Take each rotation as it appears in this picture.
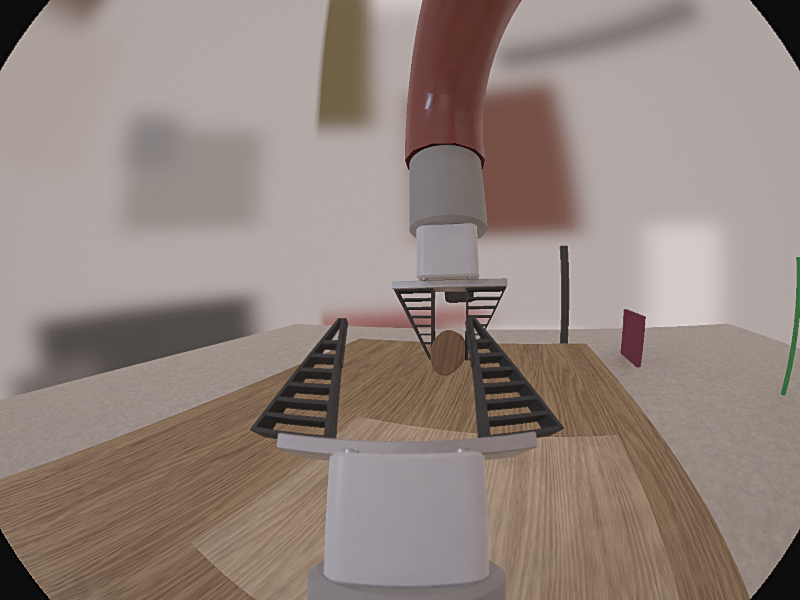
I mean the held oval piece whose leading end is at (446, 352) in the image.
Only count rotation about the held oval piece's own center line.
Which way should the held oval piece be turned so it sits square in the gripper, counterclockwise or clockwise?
counterclockwise
